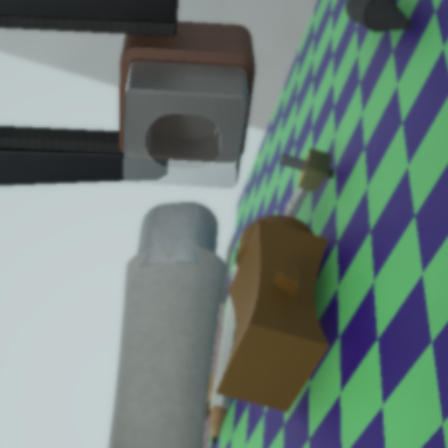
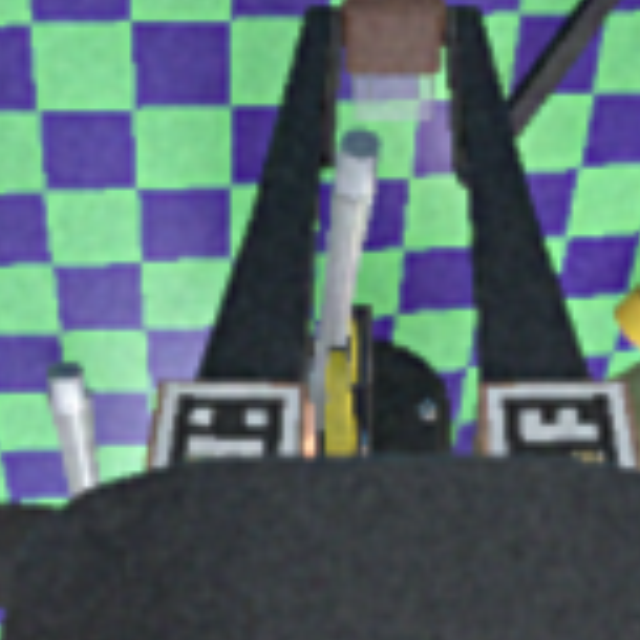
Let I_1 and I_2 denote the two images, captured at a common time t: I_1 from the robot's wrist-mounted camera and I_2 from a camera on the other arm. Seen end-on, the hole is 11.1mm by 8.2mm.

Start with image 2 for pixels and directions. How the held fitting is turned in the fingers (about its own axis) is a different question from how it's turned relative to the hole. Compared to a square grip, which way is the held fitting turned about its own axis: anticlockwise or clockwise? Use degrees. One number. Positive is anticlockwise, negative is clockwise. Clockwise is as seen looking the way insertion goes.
+12
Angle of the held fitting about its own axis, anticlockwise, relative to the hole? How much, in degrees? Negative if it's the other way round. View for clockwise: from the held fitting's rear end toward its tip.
+11
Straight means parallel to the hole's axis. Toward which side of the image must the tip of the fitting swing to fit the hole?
Left
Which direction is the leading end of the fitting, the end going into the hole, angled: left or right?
right
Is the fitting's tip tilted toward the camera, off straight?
No.
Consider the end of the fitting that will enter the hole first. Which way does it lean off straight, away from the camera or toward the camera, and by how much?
Away from the camera, 3°
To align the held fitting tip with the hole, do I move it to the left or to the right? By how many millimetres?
Right, 6.3 mm
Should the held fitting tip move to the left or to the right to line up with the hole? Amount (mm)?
Right, 6.3 mm
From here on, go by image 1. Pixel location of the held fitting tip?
[180, 223]
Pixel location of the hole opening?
[183, 142]
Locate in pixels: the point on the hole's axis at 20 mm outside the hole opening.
[181, 216]
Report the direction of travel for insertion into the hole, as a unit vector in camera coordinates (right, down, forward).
[0.05, -0.71, 0.70]
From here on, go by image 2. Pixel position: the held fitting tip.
[360, 143]
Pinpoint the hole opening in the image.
[393, 94]
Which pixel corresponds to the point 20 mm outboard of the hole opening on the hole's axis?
[393, 178]
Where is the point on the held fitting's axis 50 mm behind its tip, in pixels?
[332, 331]
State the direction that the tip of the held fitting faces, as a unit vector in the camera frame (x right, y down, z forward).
[0.13, -0.86, -0.49]
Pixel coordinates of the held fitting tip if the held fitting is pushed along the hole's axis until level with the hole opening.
[359, 93]
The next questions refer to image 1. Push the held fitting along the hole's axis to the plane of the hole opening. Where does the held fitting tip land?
[181, 181]
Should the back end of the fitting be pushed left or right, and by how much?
Right, 3°
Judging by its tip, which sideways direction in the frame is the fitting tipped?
Right
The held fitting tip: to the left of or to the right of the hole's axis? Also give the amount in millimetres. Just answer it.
Left, 0.1 mm
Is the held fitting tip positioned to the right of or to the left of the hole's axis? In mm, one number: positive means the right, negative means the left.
-0.1
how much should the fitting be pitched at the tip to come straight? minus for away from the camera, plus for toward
-8°
